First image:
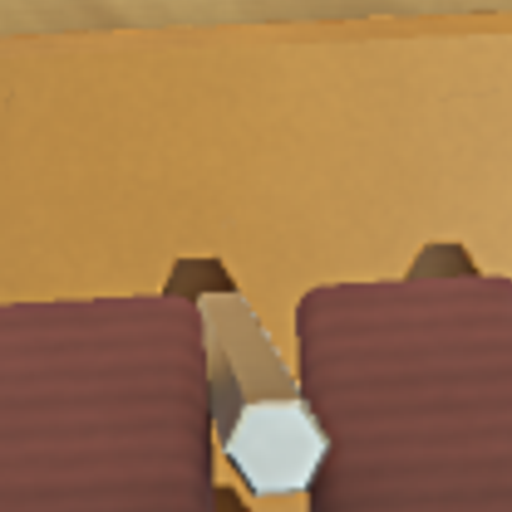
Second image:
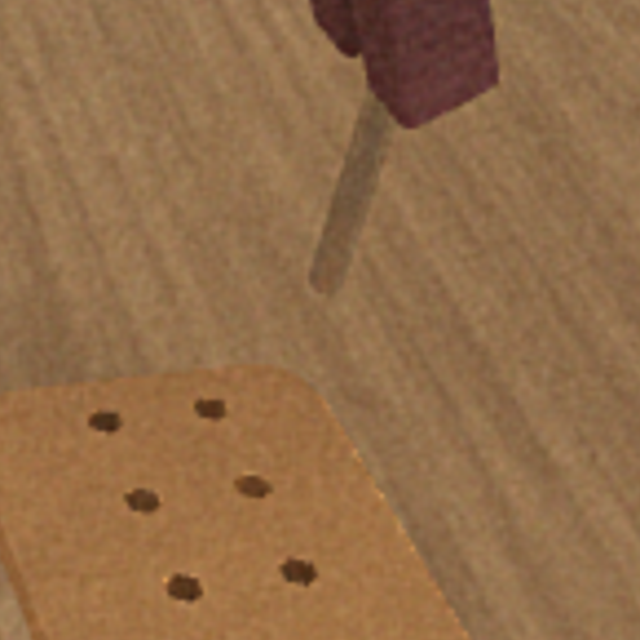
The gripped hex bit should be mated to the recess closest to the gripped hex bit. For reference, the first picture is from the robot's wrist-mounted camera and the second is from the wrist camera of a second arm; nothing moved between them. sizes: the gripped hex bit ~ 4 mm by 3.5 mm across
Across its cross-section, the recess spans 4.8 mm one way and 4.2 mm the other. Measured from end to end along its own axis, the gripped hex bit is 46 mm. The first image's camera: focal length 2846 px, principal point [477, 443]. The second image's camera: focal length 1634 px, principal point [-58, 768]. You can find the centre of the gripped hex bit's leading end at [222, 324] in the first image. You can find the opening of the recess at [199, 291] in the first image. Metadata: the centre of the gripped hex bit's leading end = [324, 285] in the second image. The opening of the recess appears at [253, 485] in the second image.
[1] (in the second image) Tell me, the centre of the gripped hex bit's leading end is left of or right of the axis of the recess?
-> right

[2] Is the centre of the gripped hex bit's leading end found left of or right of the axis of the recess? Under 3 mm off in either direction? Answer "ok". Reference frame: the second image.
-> ok

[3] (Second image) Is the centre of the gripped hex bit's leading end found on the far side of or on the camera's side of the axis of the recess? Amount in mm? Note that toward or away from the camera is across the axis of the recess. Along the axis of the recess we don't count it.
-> 0.3 mm to the camera's side

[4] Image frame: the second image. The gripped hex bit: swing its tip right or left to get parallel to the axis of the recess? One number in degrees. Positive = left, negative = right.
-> -1.9

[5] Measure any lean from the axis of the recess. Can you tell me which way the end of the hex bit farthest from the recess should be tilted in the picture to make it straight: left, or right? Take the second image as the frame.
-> Left

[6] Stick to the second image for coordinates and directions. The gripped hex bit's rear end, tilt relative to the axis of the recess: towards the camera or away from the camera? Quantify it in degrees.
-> 1.0° towards
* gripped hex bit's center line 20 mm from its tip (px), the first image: [241, 367]
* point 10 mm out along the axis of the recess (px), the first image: [200, 309]
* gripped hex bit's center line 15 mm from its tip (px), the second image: [363, 163]
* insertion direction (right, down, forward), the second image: [-0.06, 0.63, 0.77]
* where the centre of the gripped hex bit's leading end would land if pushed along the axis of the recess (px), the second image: [267, 490]
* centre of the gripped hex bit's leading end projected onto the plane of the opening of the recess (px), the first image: [216, 267]

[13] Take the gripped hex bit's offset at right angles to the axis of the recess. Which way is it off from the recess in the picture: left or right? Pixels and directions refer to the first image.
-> Right

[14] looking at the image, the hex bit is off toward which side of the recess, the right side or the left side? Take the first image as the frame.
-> the right side
